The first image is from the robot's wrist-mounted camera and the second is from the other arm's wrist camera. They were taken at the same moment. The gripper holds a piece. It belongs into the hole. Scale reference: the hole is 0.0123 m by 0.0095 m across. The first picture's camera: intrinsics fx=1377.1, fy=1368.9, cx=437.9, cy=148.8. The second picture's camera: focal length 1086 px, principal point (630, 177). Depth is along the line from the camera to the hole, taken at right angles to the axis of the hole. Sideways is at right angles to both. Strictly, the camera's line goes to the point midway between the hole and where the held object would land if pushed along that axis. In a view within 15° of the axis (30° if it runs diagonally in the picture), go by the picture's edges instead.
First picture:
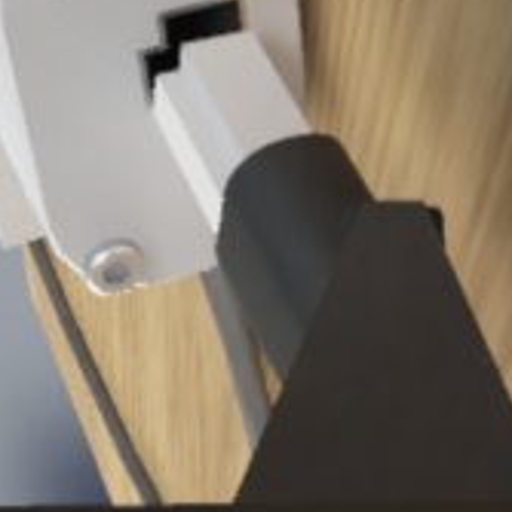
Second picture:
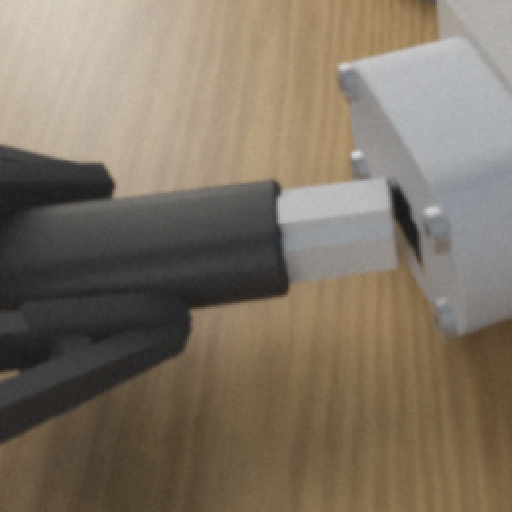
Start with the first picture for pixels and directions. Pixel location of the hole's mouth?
(208, 63)
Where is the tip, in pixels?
(210, 80)
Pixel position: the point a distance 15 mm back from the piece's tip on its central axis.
(276, 199)
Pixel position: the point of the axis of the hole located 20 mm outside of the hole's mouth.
(295, 181)
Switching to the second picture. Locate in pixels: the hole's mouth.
(406, 224)
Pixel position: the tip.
(393, 222)
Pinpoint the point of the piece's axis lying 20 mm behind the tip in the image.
(246, 241)
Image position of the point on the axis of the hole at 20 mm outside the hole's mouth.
(265, 267)
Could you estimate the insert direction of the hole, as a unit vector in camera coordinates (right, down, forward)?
[0.87, -0.28, 0.40]
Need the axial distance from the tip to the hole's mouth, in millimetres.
1.7
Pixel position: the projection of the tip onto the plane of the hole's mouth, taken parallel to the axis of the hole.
(404, 218)
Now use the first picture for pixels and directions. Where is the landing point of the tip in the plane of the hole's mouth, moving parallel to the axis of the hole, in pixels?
(204, 71)
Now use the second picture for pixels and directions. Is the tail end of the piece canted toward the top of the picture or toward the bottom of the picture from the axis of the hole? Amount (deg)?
10 deg up
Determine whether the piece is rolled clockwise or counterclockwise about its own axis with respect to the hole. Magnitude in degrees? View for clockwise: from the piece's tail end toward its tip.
6 deg clockwise
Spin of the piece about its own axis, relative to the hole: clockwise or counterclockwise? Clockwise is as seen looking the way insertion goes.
clockwise
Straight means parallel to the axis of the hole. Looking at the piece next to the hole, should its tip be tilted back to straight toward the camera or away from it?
Its tip should be tilted back away from the camera.
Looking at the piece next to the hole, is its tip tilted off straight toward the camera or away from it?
Its tip is tilted off toward the camera.
